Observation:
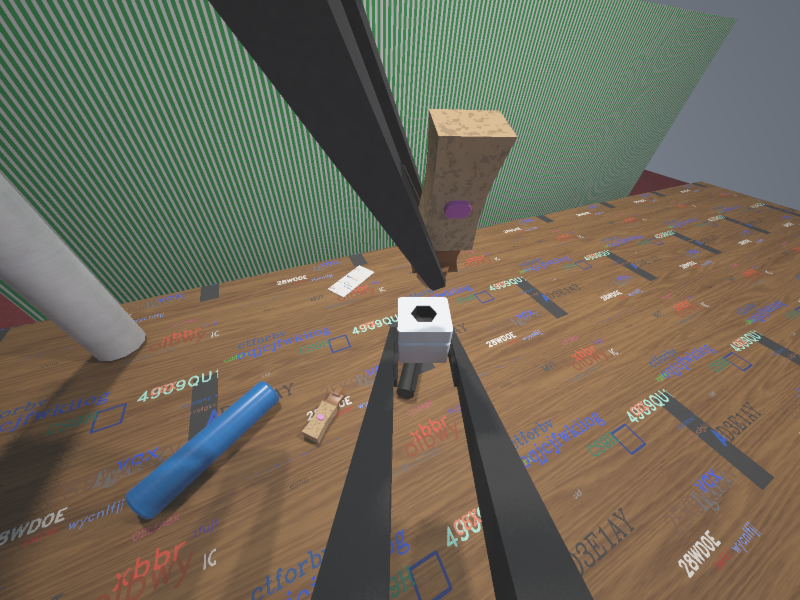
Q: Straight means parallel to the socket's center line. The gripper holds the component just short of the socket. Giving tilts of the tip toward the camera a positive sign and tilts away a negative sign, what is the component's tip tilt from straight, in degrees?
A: -13°

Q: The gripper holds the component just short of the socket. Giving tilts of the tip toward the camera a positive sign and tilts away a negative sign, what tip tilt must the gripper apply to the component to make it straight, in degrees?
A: +13°

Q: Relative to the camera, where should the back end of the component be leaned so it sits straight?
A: Away from the camera

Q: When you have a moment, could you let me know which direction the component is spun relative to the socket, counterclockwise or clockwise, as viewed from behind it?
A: Counterclockwise

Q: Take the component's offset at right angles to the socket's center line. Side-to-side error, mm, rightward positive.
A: 1.7 mm

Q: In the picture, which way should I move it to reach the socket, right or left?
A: left

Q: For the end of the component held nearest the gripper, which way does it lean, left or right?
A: right

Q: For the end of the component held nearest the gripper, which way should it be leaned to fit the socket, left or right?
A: left

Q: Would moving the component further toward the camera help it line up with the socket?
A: No

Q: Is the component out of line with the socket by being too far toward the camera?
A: Yes

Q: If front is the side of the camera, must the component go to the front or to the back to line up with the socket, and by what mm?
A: To the back, 4.0 mm.
